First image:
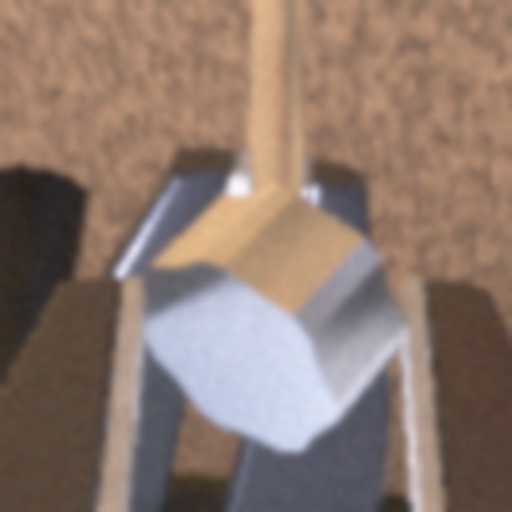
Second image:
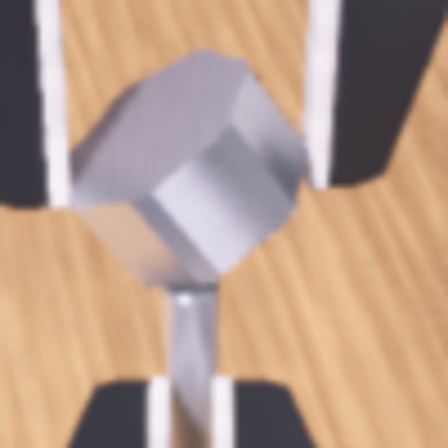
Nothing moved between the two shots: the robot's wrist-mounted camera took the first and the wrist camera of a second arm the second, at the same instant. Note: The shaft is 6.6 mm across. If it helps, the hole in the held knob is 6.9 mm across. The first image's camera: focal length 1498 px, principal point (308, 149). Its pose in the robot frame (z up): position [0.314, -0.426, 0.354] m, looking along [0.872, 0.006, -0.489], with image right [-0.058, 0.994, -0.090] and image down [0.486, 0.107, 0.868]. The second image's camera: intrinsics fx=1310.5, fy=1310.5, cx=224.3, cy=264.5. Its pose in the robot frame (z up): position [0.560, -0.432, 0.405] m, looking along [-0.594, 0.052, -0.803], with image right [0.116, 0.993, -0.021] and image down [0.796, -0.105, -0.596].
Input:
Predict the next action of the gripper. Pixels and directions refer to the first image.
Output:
Tilt the held knob's rear end 34.3 deg to the right, pivoting on its leading end. Move the held knob 3.5 mm to the left and 1.9 mm further from the camera. Then guide it straight on.
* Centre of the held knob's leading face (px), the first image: (306, 278)
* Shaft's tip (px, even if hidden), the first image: (274, 234)
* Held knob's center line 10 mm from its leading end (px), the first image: (253, 335)
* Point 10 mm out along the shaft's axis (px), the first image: (273, 298)
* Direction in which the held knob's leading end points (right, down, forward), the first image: [0.56, -0.54, 0.63]
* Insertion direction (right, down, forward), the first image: [-0.01, -0.66, 0.75]
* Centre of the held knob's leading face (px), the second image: (219, 209)
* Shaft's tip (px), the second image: (191, 283)
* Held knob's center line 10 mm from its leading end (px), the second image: (170, 149)
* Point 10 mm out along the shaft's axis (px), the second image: (191, 211)
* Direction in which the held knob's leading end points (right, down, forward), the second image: [0.54, 0.65, 0.54]
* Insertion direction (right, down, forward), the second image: [-0.02, 0.84, 0.55]
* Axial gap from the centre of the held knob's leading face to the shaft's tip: 8.8 mm
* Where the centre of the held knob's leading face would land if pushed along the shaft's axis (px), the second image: (218, 272)
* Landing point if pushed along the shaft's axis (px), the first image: (305, 222)
